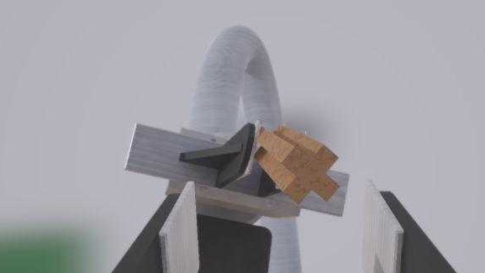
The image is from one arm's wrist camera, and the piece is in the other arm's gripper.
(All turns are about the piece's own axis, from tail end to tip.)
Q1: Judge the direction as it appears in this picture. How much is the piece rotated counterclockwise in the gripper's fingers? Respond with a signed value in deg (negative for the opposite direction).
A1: -26
